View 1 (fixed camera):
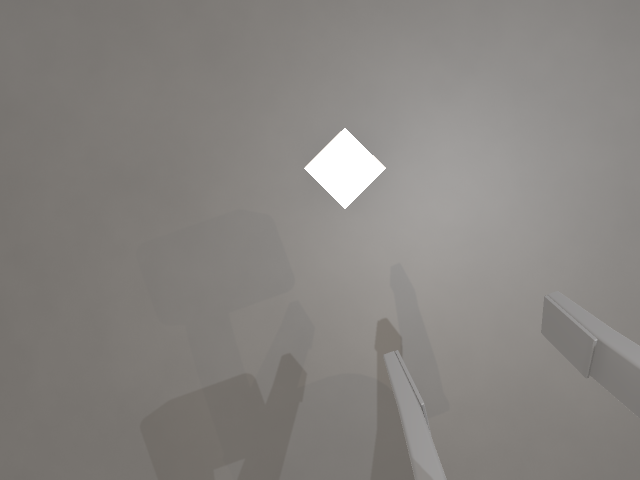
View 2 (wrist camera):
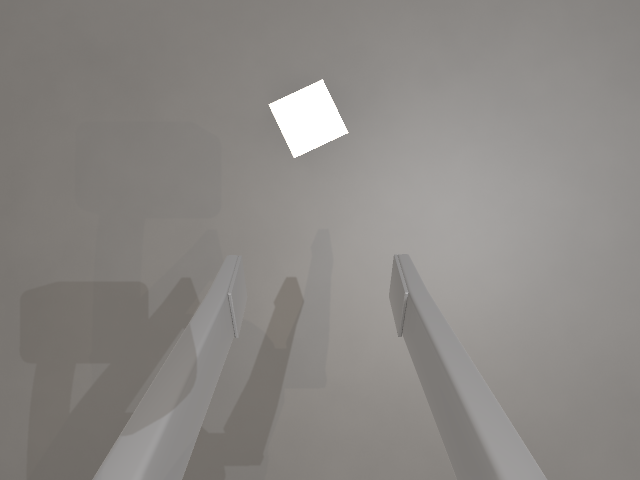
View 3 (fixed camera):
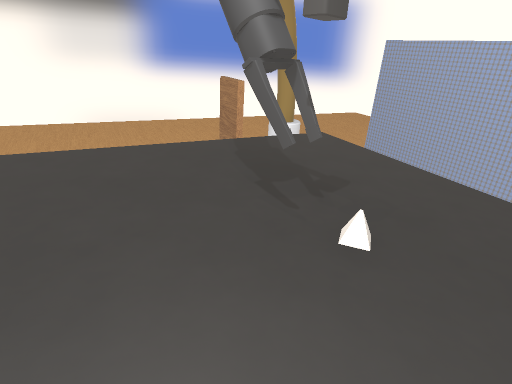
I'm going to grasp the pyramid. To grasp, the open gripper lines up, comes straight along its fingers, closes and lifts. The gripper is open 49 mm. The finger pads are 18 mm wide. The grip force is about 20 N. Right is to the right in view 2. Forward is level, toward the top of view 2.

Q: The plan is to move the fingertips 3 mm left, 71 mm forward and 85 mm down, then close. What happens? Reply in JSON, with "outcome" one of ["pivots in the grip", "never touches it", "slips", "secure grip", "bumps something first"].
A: {"outcome": "slips"}

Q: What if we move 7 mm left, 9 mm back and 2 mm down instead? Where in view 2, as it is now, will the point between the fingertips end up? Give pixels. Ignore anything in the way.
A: (296, 301)

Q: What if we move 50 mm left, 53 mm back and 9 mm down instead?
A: (176, 427)

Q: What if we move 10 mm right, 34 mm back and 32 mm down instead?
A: (341, 355)

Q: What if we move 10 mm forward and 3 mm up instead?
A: (318, 245)
